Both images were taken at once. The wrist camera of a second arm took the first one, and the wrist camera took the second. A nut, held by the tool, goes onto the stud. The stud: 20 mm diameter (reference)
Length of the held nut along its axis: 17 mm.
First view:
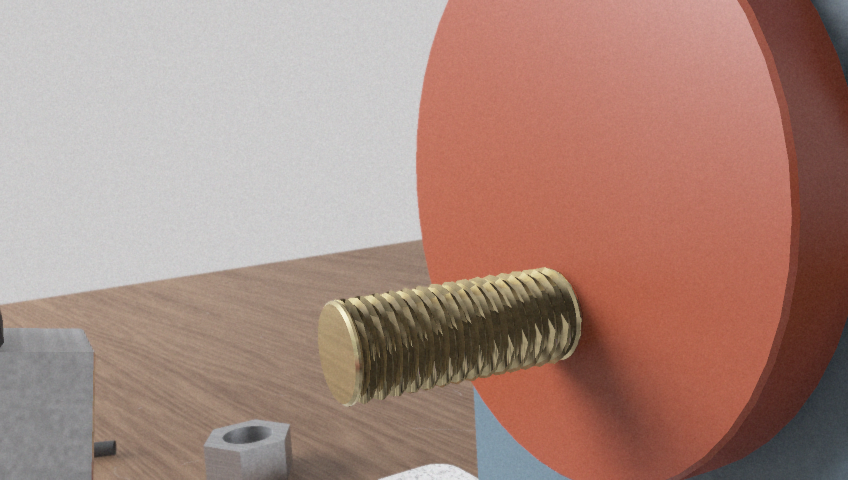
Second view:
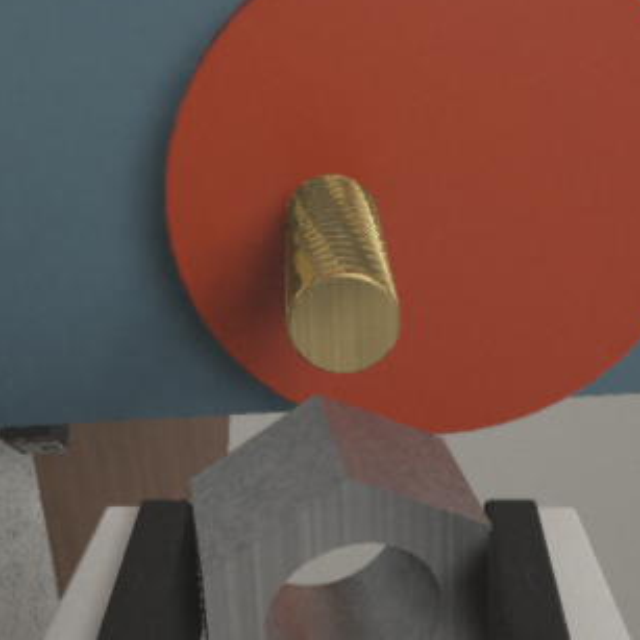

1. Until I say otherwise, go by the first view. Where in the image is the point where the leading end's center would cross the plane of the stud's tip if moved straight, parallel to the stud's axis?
(344, 388)
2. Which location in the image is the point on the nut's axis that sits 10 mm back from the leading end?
(8, 446)
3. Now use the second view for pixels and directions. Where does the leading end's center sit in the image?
(321, 519)
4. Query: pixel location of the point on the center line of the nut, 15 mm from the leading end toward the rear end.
(349, 606)
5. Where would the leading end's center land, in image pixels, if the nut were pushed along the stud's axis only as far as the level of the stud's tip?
(311, 344)
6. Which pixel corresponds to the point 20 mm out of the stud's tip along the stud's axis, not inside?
(352, 391)
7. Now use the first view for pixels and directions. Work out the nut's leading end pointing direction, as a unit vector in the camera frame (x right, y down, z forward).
[0.88, 0.06, 0.46]
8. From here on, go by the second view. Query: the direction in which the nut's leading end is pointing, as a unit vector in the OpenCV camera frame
[-0.20, -0.29, 0.93]
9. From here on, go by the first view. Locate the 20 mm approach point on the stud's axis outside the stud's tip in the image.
(225, 374)
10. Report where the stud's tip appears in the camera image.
(335, 353)
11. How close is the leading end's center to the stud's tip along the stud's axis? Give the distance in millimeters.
43.5 mm
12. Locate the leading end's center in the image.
(81, 442)
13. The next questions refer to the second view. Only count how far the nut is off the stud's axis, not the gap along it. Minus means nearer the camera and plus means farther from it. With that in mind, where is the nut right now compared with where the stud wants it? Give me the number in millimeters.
+3.0 mm
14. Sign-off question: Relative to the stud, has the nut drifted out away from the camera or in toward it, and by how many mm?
Out away from the camera, 3.0 mm
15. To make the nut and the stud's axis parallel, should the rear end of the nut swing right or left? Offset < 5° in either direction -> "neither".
left
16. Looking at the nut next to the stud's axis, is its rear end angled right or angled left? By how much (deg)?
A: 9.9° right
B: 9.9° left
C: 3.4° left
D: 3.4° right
A
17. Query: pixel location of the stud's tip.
(344, 325)
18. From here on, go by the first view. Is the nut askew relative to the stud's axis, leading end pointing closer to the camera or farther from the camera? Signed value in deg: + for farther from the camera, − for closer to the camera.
2.7
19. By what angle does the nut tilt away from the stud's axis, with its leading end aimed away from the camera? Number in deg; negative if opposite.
2.7
